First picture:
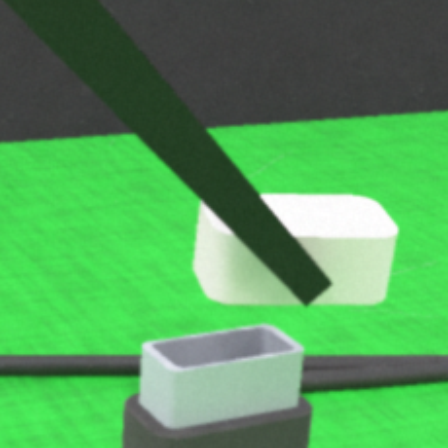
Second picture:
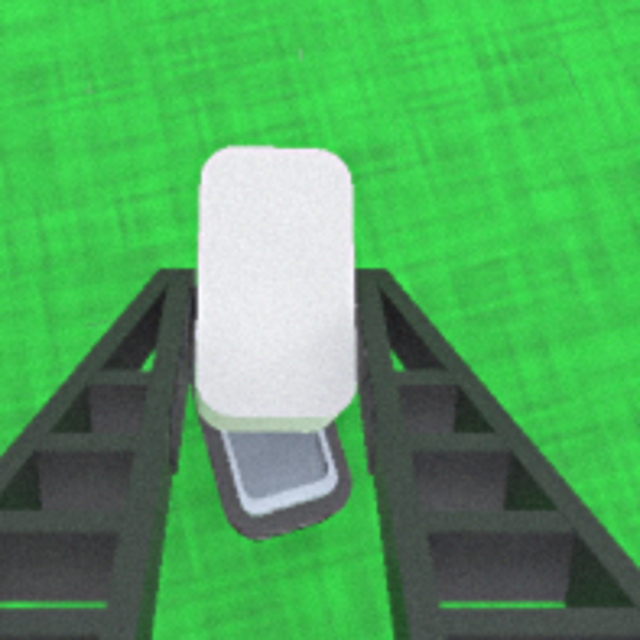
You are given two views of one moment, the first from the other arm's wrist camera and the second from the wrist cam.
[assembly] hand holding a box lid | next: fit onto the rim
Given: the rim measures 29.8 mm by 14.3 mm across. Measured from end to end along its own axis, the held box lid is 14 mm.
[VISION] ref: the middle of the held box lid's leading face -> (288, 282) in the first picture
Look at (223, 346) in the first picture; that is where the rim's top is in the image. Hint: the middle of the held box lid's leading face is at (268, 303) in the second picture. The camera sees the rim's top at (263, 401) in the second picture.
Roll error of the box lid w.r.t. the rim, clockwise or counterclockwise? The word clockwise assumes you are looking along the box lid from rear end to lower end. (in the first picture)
Clockwise
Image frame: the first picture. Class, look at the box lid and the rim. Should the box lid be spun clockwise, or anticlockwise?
anticlockwise
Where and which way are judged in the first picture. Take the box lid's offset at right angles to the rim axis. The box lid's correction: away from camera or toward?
Toward the camera.
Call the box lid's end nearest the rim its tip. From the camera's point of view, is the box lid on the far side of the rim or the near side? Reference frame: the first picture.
The far side
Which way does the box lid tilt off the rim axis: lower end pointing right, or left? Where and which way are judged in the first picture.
Left
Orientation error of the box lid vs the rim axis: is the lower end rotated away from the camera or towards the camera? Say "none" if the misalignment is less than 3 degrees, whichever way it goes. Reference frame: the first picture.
Away
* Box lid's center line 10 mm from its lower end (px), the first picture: (295, 234)
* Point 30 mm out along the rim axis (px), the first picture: (235, 198)
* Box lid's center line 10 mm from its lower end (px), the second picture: (274, 284)
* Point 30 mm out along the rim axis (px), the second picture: (262, 367)
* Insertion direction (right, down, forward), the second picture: [0.00, 0.31, 0.95]
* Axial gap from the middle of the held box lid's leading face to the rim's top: 13 mm
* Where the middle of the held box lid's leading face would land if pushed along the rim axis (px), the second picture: (268, 323)
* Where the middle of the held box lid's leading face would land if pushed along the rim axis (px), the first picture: (281, 346)
